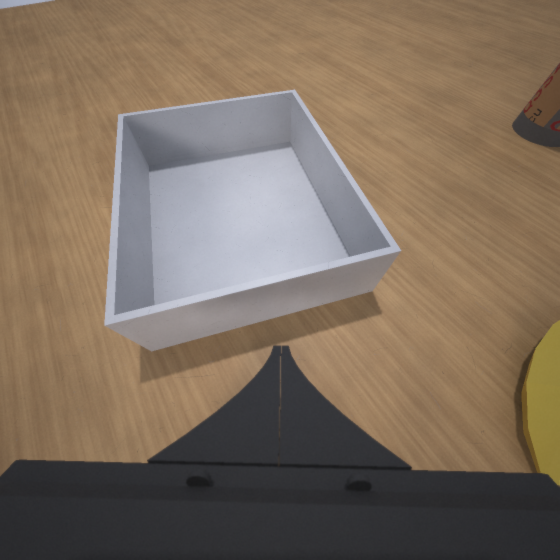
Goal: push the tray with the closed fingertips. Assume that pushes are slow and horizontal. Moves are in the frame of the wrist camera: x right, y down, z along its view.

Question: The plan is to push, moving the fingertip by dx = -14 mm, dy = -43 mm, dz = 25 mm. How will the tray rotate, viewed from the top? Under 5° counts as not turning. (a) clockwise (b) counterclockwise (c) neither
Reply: c

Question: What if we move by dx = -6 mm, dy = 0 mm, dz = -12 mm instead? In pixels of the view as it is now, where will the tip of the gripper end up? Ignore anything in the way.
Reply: (266, 357)

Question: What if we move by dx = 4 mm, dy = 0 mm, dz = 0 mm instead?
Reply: (290, 349)

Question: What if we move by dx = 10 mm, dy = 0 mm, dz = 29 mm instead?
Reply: (298, 335)
